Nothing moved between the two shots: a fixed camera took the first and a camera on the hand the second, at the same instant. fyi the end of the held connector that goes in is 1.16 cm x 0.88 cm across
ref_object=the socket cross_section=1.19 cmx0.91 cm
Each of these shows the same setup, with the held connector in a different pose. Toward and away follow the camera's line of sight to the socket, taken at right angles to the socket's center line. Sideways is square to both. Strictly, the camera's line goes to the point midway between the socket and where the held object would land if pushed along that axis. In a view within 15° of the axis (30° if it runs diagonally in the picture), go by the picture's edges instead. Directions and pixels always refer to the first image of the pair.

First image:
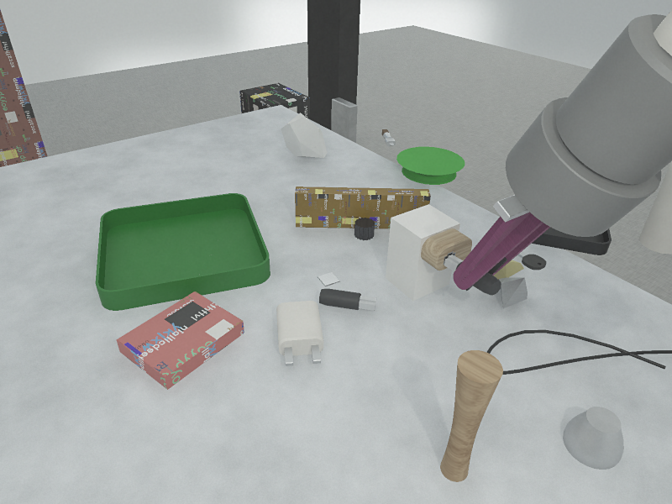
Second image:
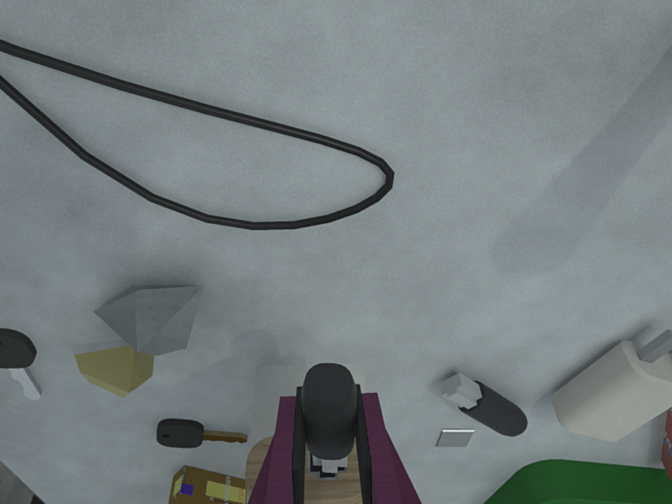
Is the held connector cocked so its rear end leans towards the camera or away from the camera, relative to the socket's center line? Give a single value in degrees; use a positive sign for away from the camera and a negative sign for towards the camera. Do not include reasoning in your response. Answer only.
-3.1
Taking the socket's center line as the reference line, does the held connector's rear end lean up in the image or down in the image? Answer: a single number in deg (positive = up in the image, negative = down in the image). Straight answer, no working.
3.1
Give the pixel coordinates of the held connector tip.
(449,260)

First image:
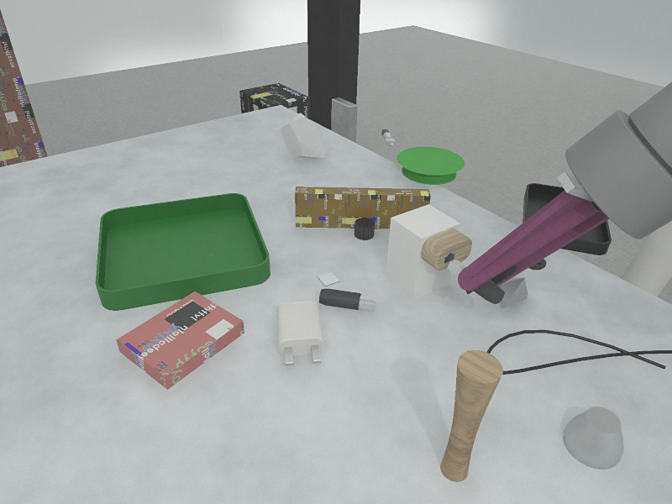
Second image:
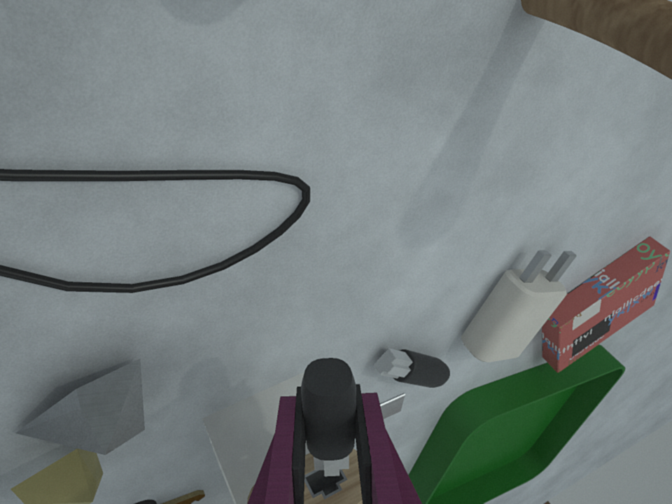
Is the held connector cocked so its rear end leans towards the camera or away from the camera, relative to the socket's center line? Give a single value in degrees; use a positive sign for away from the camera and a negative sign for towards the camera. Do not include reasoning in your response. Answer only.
0.0
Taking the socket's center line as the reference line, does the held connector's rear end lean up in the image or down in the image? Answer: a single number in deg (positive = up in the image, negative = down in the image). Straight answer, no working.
0.0
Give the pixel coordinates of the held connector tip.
(452,265)

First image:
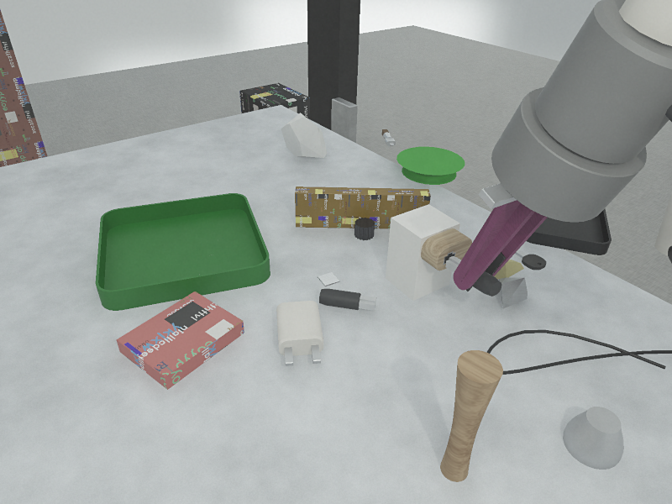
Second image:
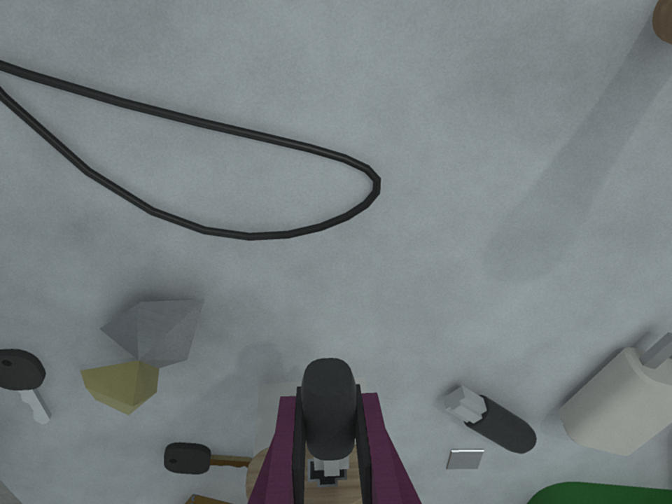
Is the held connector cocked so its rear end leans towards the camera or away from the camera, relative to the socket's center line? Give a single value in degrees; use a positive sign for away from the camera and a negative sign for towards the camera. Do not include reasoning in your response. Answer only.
-5.9
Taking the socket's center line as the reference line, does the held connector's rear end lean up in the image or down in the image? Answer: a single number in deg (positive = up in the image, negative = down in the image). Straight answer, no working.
3.0
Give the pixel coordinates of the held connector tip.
(450,262)
